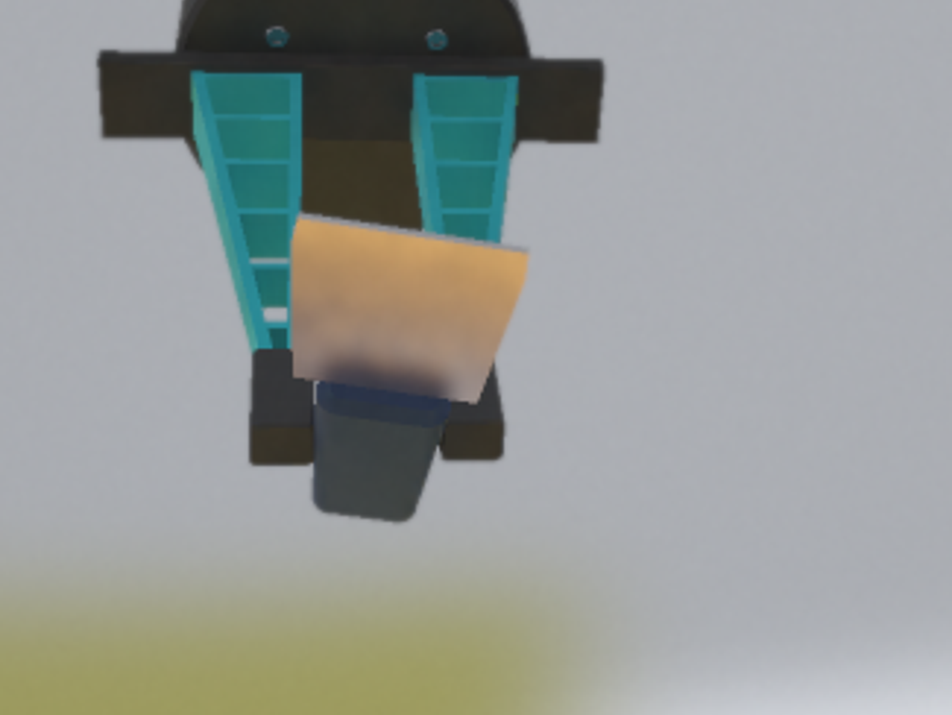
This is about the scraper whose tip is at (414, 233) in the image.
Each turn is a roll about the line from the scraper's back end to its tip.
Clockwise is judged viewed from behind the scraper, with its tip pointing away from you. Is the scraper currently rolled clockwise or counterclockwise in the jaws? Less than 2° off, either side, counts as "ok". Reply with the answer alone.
Counterclockwise
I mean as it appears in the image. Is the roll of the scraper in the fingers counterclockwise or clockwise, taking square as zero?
Clockwise
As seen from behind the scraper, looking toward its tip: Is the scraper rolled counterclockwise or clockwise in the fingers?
Counterclockwise
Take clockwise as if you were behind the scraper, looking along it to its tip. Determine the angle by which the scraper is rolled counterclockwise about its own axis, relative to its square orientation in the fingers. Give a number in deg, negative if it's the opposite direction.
9
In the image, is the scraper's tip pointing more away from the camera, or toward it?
Toward
